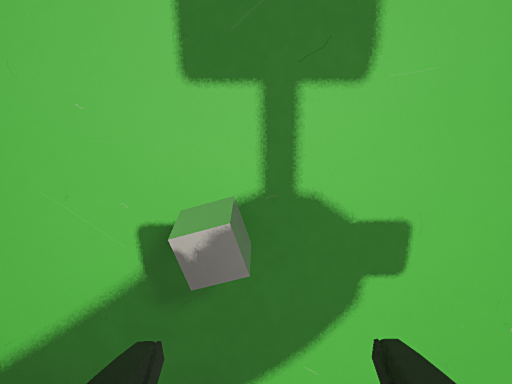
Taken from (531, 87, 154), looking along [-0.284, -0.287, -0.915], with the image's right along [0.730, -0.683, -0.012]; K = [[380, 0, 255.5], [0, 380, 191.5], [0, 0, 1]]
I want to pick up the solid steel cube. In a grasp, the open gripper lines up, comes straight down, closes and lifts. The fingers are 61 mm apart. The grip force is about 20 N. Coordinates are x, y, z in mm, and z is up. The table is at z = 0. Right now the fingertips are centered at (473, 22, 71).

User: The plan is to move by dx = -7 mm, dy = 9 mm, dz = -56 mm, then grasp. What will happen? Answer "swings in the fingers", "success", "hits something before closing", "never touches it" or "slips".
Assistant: success
